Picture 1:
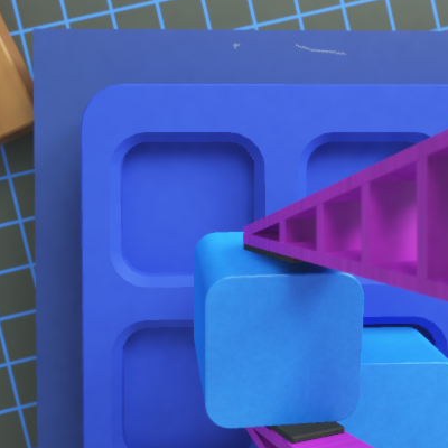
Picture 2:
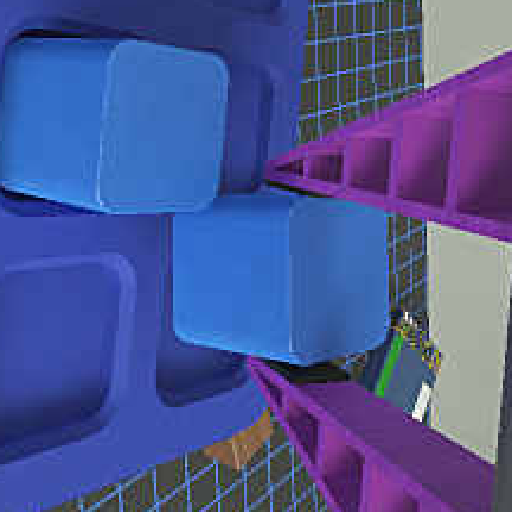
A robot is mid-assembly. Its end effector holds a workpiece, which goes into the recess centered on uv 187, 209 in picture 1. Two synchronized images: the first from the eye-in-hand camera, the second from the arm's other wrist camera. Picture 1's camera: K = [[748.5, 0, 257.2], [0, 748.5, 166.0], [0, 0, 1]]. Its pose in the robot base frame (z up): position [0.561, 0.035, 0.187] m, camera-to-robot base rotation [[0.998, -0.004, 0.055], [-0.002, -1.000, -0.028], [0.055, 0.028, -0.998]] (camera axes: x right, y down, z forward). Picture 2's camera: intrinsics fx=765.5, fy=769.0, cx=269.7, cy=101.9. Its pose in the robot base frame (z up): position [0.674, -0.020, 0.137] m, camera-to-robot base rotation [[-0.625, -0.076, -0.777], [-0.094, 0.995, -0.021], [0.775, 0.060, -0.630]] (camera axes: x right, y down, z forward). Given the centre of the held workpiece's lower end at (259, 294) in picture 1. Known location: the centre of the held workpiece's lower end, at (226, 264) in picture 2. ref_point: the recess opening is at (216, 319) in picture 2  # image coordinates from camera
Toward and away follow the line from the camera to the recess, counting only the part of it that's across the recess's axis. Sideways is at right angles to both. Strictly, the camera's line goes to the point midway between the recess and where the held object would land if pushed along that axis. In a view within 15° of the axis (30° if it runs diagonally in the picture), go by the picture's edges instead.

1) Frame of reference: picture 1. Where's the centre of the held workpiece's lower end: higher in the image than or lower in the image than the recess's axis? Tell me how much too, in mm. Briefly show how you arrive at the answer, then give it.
Leading end at (259, 294), recess at (187, 209)
Gap along the axis ≈ 13.3 mm
Pushed straight in, it lands at (255, 281)
Its miss has a component of 72.4 px down in the image
Scale that way ≈ 4.82 px/mm
Offset = 72.4 / 4.82 = 15.0 mm
Answer: Lower, 15.0 mm
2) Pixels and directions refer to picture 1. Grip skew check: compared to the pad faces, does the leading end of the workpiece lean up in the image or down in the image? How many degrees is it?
Up, 8°
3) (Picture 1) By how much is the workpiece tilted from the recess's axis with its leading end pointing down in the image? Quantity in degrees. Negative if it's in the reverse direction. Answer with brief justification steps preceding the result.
Leading end at (259, 294)
20 mm back along its center line: (277, 334)
If it were straight, that would be at (266, 318)
The difference has a component of 16.6 px down in the image
At about 6.08 px/mm, that's 16.6 / 6.08 = 2.7 mm
Its tail end leans asin(2.7 / 20) = 8° that way, so its leading end points up in the image
Answer: -8
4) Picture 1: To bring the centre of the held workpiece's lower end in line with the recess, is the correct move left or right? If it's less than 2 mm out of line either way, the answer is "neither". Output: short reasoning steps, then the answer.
Leading end at (259, 294), recess at (187, 209)
Gap along the axis ≈ 13.3 mm
Pushed straight in, it lands at (255, 281)
Its miss has a component of 67.5 px right
Scale that way ≈ 4.84 px/mm
Offset = 67.5 / 4.84 = 13.9 mm
Answer: Left
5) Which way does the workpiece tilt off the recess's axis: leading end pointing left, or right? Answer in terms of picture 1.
Left
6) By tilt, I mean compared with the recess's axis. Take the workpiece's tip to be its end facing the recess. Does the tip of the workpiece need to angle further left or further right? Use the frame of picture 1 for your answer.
Further right
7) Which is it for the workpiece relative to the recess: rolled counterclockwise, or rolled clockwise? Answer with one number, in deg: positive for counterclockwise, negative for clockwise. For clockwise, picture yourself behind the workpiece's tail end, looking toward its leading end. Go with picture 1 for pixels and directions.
0
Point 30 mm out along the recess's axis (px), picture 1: (181, 225)
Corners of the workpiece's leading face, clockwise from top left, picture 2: (172, 195), (273, 193), (274, 325), (172, 345)
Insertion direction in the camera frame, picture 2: [-0.77, -0.06, 0.63]
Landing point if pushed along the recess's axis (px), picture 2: (175, 250)
